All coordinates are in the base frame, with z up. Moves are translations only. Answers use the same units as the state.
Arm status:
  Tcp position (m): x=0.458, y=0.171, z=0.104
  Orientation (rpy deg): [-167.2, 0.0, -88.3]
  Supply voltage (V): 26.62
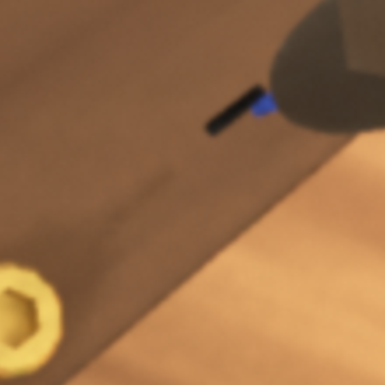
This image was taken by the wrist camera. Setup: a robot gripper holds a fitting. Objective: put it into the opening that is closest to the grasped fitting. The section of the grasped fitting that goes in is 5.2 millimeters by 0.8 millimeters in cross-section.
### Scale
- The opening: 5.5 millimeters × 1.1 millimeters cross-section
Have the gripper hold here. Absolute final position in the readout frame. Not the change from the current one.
x=0.458, y=0.171, z=0.104
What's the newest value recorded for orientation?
[-167.2, 0.0, -88.3]
